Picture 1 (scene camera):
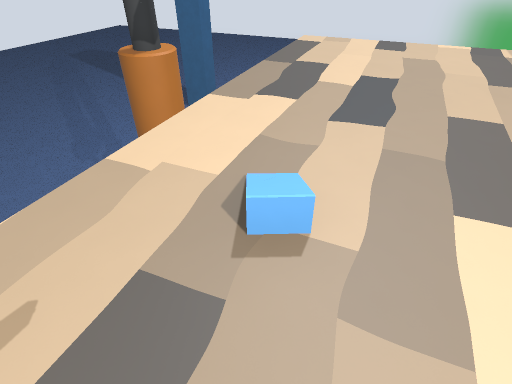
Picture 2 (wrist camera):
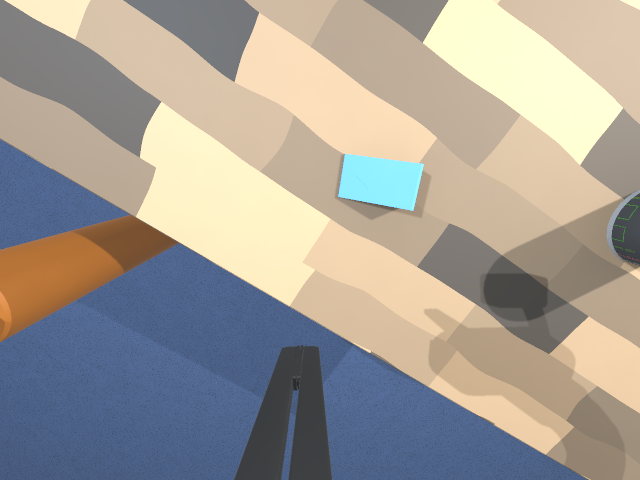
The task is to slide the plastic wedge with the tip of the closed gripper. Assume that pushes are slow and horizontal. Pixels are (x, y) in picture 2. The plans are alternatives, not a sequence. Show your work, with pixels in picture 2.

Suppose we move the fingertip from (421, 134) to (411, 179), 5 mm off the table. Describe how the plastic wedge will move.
Center of mass: (386, 182)
Looking along the push, its line passes 22 mm left of the center of mass.
Pushing on the left turns it clockwise.
Answer: It slides, and turns clockwise by about 20° (seen from above).

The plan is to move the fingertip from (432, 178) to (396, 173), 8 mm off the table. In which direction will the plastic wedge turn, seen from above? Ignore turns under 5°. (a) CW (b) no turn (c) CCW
Center of mass: (386, 182)
Looking along the push, its line passes 9 mm right of the center of mass.
Pushing on the right turns it counterclockwise.
Answer: c

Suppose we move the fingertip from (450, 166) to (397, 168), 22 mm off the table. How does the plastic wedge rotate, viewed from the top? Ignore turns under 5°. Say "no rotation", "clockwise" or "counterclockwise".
Center of mass: (386, 182)
Looking along the push, its line passes 12 mm right of the center of mass.
Pushing on the right turns it counterclockwise.
Answer: counterclockwise

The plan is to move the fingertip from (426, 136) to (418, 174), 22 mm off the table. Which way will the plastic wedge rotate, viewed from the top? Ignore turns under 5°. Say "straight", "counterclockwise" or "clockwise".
Center of mass: (386, 182)
Looking along the push, its line passes 22 mm left of the center of mass.
Pushing on the left turns it clockwise.
Answer: clockwise

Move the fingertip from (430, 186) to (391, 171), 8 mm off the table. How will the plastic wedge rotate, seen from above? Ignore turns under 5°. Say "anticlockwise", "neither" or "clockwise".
Center of mass: (386, 182)
Looking along the push, its line passes 10 mm right of the center of mass.
Pushing on the right turns it counterclockwise.
Answer: anticlockwise
